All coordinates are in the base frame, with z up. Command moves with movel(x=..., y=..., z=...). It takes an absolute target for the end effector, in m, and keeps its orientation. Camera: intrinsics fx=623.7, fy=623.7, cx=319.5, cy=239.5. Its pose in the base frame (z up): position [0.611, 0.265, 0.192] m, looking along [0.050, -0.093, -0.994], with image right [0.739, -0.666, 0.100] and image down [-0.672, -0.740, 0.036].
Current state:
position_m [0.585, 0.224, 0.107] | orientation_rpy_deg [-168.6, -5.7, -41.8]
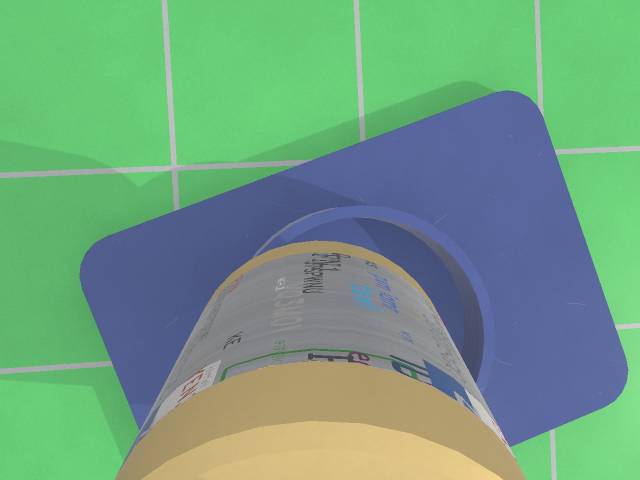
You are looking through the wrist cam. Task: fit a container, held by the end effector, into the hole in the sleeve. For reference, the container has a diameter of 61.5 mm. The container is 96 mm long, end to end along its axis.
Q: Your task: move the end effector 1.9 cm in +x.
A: movel(x=0.604, y=0.224, z=0.107)
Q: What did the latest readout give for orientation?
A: [-168.6, -5.7, -41.8]
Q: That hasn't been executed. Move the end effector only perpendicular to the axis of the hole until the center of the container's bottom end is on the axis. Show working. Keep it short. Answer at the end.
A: Now at [0.585, 0.224, 0.107]
Move by [0.011, -0.007, 0.000]
x: 0.585 + 0.011 = 0.596
y: 0.224 - 0.007 = 0.217
z: 0.107 + 0.000 = 0.107
Final answer: movel(x=0.596, y=0.217, z=0.107)
